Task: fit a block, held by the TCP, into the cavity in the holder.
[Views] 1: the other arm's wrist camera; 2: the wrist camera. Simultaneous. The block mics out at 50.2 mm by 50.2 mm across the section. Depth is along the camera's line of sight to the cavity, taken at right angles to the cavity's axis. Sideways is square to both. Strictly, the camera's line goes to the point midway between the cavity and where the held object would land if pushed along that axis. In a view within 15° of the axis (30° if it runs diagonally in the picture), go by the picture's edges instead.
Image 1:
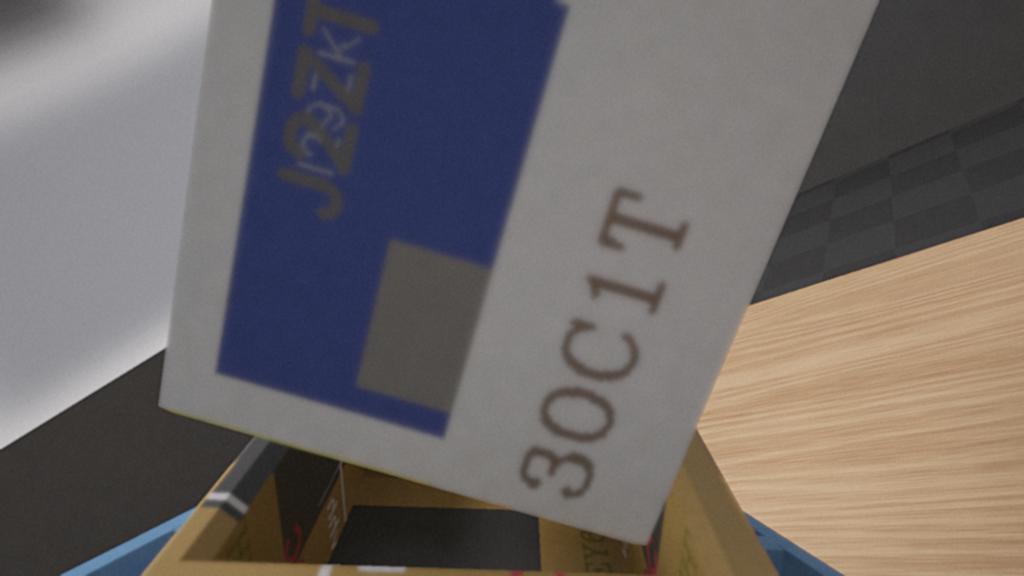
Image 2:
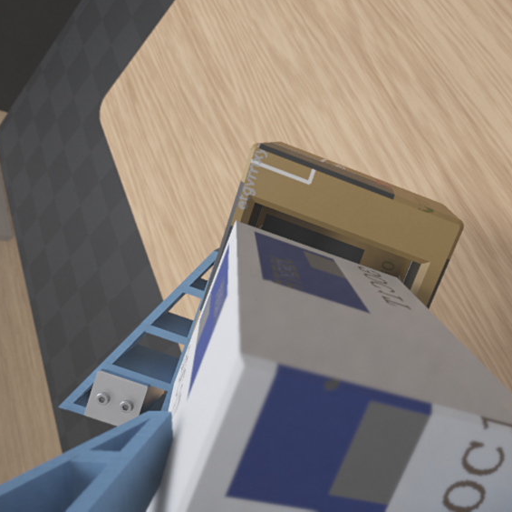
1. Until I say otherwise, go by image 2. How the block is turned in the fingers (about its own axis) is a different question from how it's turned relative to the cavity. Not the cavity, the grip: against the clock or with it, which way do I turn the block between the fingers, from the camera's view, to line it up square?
against
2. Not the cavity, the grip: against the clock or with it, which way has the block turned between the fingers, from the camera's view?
with
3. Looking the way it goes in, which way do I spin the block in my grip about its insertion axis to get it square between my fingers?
Counterclockwise
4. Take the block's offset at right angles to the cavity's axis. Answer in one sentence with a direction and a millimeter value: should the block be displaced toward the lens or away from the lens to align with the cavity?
It should be displaced 2.9 mm toward the lens.
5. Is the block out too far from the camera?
Yes
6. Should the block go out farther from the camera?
No
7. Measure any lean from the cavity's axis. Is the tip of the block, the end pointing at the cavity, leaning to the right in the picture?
No
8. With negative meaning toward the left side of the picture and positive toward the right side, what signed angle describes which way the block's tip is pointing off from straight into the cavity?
-15°
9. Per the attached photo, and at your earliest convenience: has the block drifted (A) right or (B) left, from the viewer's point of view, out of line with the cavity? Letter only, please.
B
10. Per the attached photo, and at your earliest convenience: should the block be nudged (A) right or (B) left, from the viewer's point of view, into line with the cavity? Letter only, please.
A
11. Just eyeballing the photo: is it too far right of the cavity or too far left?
It's too far left.
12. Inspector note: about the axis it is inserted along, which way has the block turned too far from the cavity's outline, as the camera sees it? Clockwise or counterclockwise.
clockwise
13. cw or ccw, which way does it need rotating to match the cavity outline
ccw
